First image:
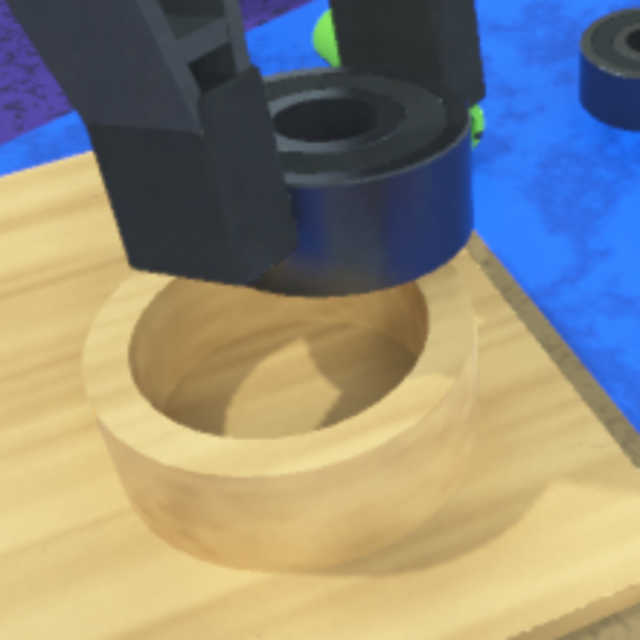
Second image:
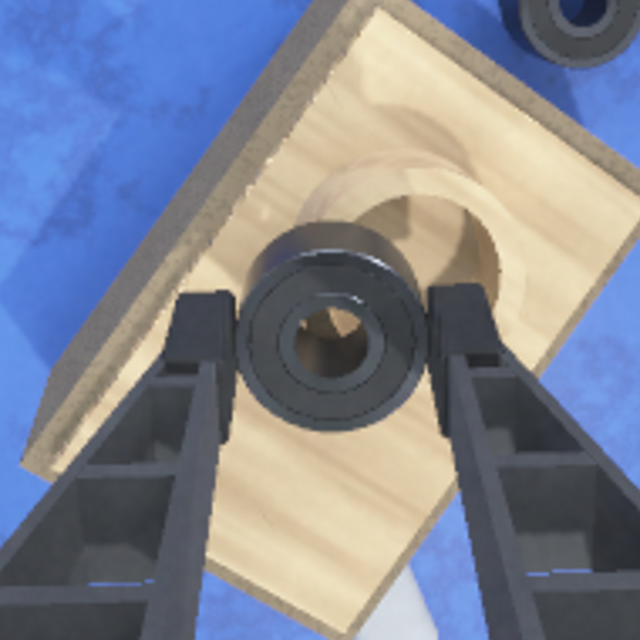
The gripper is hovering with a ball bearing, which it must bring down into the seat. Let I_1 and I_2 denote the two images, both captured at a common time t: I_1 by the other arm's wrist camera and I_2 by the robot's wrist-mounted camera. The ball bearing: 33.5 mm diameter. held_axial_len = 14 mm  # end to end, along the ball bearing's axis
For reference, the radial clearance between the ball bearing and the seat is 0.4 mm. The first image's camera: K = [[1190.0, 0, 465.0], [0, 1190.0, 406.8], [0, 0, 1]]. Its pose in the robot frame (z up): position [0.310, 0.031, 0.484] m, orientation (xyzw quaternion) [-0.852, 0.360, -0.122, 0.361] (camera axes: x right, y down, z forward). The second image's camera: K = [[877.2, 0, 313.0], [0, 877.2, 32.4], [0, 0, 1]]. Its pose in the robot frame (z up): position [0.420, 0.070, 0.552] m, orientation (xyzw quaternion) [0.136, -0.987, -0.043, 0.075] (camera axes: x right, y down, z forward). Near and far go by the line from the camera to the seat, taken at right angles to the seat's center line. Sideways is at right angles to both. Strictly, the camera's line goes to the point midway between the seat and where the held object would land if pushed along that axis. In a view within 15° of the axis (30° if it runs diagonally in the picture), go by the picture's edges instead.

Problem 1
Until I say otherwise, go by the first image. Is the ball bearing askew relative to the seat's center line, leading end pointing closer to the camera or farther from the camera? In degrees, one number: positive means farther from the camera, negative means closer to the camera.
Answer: -8
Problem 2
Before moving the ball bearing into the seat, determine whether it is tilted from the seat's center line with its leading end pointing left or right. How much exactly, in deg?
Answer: 3° left
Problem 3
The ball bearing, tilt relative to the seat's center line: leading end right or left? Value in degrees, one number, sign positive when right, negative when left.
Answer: -3
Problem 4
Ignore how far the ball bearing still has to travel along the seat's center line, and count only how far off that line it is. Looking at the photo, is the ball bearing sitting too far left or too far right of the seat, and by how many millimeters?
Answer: Too far right, 8.8 mm
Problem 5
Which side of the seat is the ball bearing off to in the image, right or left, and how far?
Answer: Right, 8.8 mm
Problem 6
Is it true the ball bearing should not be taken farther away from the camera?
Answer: Yes
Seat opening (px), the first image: [279, 329]
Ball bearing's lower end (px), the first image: [336, 225]
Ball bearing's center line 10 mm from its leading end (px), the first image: [328, 148]
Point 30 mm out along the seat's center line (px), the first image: [228, 96]
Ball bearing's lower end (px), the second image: [330, 306]
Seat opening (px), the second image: [414, 281]
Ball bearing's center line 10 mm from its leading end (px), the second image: [331, 333]
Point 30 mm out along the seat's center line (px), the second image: [462, 355]
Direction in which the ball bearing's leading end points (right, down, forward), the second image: [0.00, -0.16, 0.99]
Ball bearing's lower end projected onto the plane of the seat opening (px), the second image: [328, 300]
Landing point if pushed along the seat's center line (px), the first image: [339, 242]
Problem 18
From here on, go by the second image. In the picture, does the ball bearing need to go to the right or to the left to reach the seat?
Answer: It needs to go to the right.
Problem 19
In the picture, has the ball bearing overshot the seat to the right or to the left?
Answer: It has overshot to the left.
